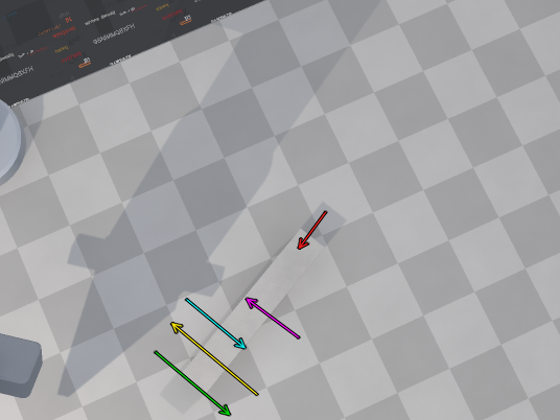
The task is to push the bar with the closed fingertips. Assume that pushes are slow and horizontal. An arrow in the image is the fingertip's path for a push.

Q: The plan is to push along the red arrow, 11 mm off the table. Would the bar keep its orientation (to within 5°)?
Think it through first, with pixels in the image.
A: The push goes from [325, 212] to [299, 247].
In the image, it goes mostly down.
The center of mass is at [253, 310].
The push's line passes through the center of mass.
Pushing down, through the center of mass, slides it with almost no turn.
Answer: Yes.
